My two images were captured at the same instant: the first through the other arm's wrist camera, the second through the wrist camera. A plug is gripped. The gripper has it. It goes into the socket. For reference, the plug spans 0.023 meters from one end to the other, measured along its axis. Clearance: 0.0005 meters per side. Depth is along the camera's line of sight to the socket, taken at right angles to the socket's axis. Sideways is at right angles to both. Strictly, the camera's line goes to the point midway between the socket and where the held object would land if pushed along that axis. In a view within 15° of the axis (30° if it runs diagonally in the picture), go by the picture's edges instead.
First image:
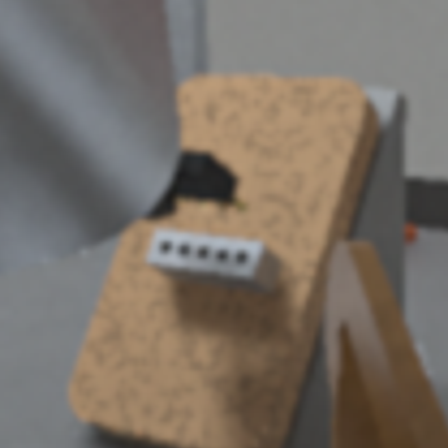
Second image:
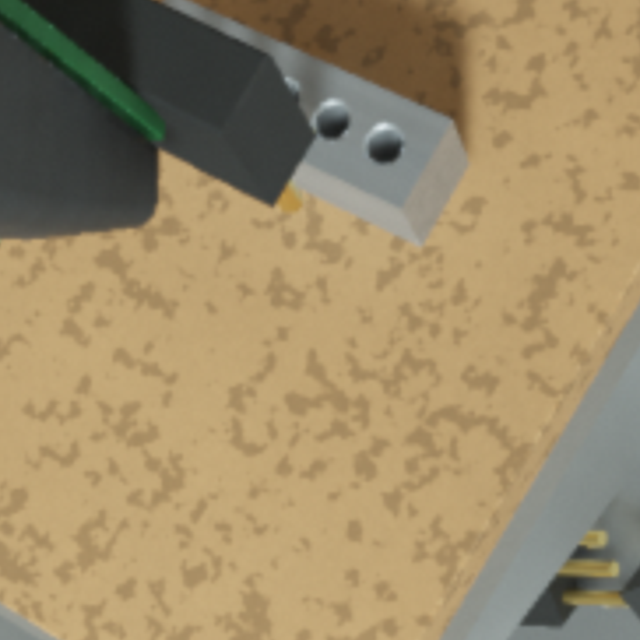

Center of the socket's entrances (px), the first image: (202, 252)
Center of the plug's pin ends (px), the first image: (204, 203)
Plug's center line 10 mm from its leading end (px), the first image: (182, 184)
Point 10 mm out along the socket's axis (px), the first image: (180, 234)
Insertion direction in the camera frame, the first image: [0.53, 0.40, 0.75]
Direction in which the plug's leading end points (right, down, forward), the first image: [0.53, 0.38, 0.76]
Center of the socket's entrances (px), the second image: (281, 97)
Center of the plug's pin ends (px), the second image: (187, 147)
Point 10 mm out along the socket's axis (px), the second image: (250, 46)
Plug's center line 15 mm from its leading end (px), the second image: (127, 67)
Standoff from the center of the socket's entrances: 8 mm
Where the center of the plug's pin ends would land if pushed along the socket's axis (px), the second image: (214, 180)
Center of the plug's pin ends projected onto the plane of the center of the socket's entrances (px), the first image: (220, 217)
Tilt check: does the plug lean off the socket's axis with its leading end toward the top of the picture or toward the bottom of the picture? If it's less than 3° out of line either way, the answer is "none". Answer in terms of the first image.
none
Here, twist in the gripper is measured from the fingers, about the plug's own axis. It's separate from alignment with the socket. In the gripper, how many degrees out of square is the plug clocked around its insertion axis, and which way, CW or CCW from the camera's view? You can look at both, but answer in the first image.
29° CW
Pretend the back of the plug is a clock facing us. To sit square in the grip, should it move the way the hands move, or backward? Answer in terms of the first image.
It should move backward, 29°.
